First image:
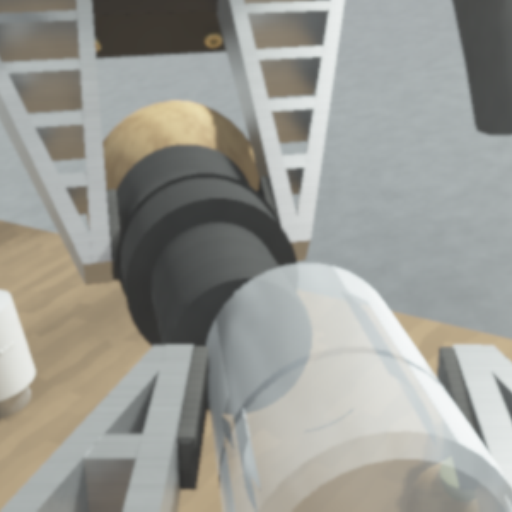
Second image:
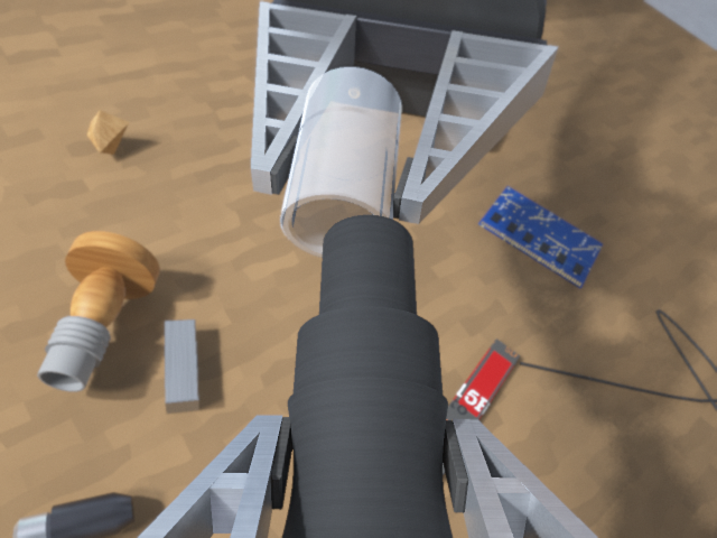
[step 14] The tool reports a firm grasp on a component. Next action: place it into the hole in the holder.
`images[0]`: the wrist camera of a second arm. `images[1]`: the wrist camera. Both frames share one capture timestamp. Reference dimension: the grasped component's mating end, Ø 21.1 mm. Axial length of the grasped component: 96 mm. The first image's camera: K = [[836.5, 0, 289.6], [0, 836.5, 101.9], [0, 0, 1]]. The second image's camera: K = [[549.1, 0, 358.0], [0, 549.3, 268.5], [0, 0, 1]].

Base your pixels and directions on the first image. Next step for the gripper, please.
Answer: Tilt the component's tail end 5° right, pivoting on its tip. Move the component 8 mm right and 3 mm to the far side. Then guide it straight in.
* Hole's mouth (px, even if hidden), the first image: [301, 355]
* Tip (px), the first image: [241, 347]
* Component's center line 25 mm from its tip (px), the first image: [214, 283]
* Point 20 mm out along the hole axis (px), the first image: [280, 300]
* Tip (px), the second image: [368, 241]
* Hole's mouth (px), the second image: [335, 230]
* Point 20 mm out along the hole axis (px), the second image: [324, 303]
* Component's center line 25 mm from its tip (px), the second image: [367, 338]
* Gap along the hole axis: 3 mm
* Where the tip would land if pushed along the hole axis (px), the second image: [369, 231]
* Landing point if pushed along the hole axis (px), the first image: [244, 356]
